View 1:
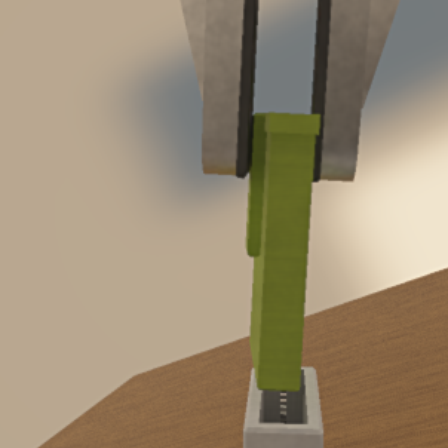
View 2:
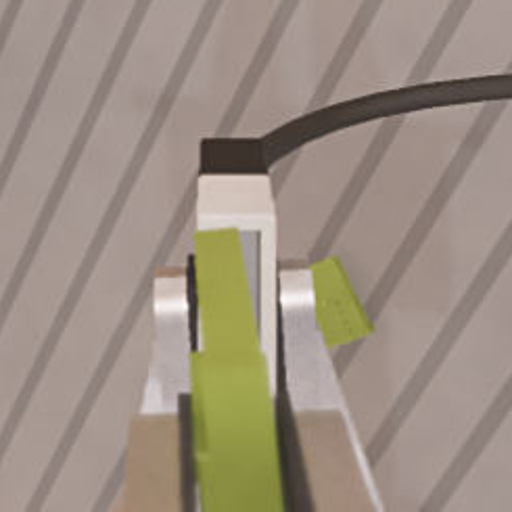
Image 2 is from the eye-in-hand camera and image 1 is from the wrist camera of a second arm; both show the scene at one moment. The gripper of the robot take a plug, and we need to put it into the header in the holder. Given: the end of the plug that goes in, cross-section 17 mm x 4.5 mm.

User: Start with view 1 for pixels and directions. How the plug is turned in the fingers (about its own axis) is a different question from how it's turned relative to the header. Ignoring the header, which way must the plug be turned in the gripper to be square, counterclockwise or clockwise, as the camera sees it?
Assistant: It must be turned clockwise in the gripper.

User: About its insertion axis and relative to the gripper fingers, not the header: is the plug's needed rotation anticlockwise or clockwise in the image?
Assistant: clockwise

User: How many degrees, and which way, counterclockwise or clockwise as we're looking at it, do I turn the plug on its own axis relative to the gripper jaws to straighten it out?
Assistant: 5 degrees clockwise

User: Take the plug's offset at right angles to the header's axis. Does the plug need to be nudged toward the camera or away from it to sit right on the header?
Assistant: Toward it

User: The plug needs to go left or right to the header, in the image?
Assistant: Right

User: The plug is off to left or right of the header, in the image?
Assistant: Left

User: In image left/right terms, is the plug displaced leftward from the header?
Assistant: Yes

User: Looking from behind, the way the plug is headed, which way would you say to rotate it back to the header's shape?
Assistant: Clockwise.

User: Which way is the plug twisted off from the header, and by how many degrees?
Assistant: Counterclockwise, 5°

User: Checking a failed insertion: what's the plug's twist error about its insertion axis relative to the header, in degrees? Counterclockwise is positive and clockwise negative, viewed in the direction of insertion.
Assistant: 5°

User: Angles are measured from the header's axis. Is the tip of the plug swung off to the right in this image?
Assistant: No.

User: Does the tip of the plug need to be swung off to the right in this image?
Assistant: Yes.

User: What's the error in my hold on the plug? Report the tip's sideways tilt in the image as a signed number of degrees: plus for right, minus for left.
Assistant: -3°
